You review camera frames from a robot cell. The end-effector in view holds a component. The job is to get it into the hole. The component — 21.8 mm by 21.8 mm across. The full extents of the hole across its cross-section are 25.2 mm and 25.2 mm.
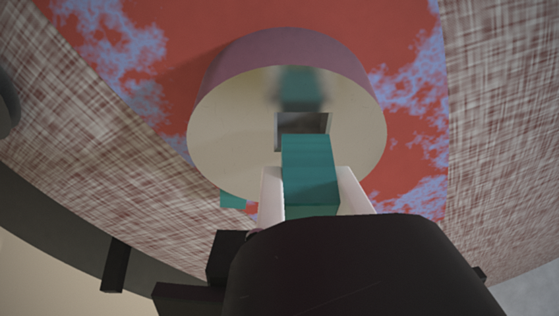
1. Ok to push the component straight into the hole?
Yes. It's lined up and straight, so slide it straight in.
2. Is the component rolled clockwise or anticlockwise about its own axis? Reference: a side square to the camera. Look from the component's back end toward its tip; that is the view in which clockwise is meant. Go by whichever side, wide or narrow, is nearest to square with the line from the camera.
Clockwise
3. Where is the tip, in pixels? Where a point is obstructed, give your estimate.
(303, 148)
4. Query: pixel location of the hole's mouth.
(301, 133)
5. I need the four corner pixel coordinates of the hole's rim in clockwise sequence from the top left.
(277, 114), (329, 115), (323, 149), (277, 149)
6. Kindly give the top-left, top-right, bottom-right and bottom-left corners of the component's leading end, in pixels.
(283, 133), (327, 134), (321, 161), (282, 161)
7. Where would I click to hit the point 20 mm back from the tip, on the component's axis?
(306, 182)
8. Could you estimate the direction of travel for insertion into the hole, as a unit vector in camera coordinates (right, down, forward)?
[-0.01, -0.76, 0.65]
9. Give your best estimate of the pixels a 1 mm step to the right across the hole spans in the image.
2.0
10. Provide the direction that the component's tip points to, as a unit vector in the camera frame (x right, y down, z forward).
[-0.01, -0.76, 0.65]
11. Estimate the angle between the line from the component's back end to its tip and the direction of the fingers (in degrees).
29.2
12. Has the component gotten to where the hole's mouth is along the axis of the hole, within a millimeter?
No
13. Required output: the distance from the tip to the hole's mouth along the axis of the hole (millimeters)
11.4
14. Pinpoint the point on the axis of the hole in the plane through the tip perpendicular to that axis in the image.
(303, 149)
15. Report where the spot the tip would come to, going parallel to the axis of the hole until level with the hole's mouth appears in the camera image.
(302, 132)
